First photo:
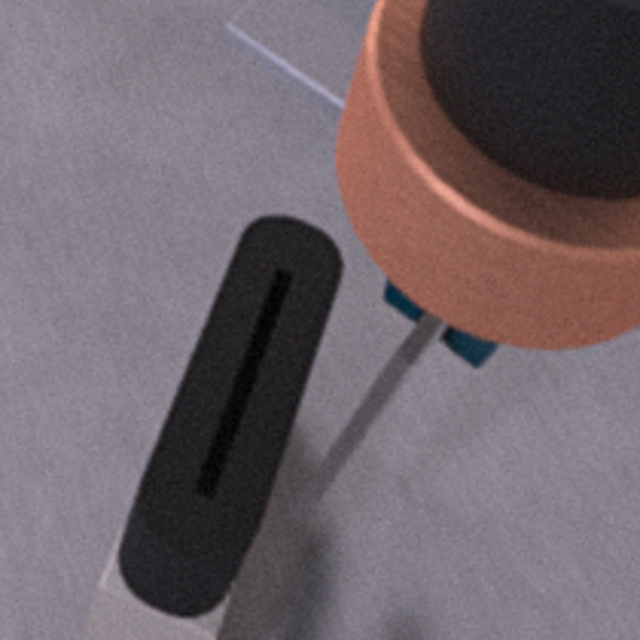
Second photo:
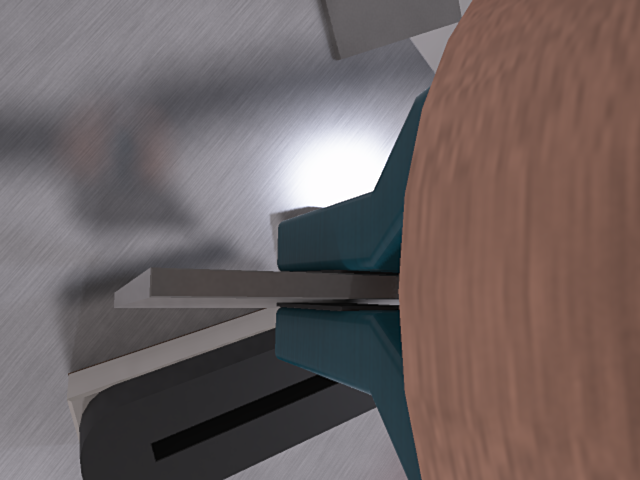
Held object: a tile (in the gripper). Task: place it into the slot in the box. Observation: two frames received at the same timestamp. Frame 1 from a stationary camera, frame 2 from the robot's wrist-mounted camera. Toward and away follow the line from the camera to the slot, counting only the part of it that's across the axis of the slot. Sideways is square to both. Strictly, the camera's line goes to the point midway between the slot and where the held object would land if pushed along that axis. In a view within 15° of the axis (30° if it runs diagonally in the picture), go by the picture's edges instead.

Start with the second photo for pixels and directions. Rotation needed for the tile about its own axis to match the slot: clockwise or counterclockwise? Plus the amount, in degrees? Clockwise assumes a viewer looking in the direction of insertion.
counterclockwise, 18°
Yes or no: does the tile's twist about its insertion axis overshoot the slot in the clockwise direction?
Yes
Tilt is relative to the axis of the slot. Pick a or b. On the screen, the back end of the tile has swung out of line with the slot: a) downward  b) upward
b
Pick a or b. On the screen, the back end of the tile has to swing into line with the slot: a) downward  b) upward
a
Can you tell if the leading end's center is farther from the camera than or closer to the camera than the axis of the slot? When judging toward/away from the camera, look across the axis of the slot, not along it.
closer
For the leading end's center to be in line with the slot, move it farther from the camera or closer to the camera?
farther
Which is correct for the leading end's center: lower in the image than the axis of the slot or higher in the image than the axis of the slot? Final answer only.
higher
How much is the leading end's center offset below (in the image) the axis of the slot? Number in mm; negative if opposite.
-22.4
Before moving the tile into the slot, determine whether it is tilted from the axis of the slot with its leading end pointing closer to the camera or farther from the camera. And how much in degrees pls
farther, 1°
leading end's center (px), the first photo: (367, 420)
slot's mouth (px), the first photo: (247, 374)
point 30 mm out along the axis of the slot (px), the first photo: (276, 304)
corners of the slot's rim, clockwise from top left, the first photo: (278, 265), (295, 272), (213, 500), (193, 491)
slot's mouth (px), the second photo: (270, 403)
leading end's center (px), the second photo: (238, 300)
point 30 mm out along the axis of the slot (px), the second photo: (316, 430)
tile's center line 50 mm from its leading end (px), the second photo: (315, 292)
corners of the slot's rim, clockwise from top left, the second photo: (151, 443), (364, 355), (368, 369), (156, 461)
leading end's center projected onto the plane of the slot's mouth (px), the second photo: (238, 300)
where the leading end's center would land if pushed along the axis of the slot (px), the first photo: (367, 421)
